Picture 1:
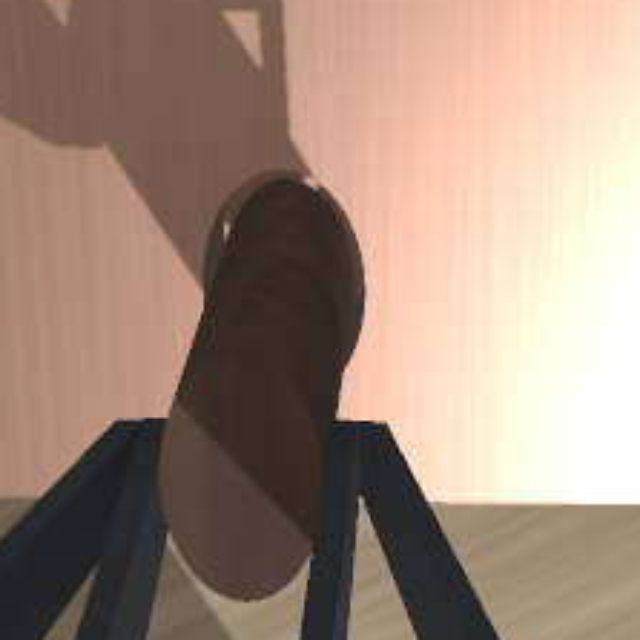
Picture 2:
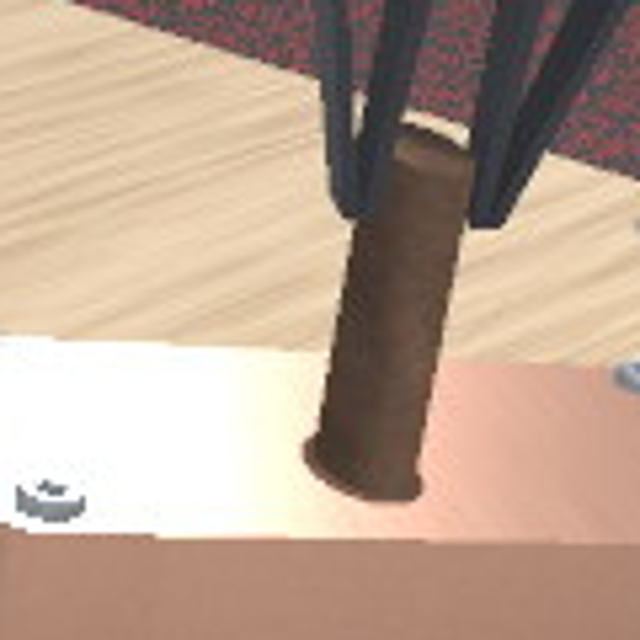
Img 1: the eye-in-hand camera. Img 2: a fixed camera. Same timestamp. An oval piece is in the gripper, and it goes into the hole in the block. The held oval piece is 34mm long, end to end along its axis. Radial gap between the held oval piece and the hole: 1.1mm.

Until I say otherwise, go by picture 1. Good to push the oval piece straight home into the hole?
Yes. It's lined up and straight, so guide it straight in.
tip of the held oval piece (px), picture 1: (288, 283)
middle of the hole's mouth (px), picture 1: (284, 289)
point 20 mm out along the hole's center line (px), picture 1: (258, 395)
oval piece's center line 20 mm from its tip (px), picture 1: (263, 388)
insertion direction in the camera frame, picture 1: [0.01, -0.41, 0.91]
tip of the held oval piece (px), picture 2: (363, 464)
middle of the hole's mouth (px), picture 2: (361, 467)
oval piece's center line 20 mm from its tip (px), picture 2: (398, 282)
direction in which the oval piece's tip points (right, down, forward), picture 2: [-0.21, 0.92, 0.33]
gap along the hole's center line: 0.2 mm
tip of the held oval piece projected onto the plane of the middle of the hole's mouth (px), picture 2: (363, 465)
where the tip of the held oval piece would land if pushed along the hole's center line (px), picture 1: (288, 283)
